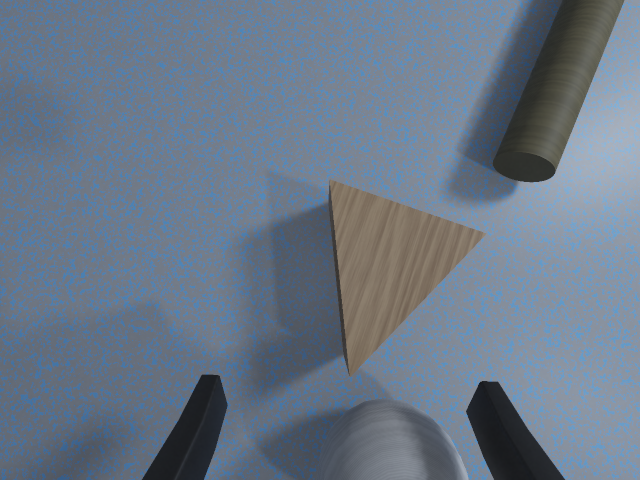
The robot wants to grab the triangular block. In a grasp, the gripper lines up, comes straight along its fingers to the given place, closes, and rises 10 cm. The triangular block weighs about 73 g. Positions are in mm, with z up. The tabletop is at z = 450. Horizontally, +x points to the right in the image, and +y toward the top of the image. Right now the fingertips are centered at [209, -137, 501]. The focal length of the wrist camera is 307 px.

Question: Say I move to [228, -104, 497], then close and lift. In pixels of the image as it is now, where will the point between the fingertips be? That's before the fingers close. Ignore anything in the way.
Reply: [391, 308]

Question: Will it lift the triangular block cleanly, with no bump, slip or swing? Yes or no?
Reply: No
